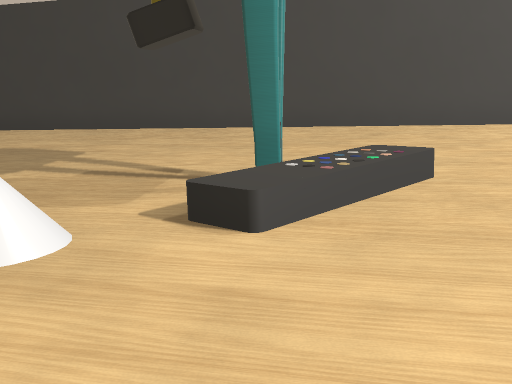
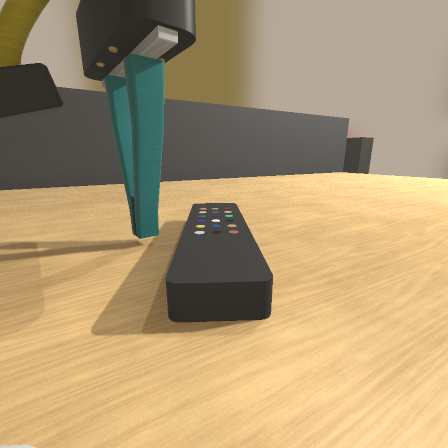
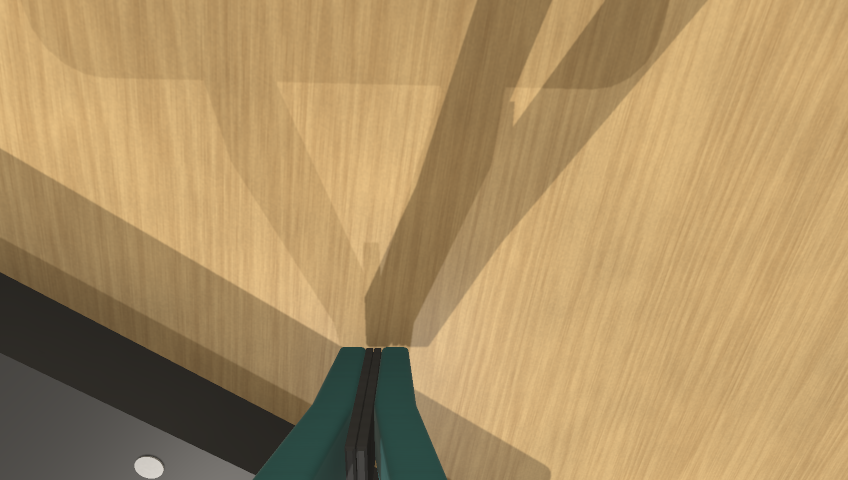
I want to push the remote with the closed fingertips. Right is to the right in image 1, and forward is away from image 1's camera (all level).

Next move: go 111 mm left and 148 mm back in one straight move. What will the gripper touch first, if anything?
The cone
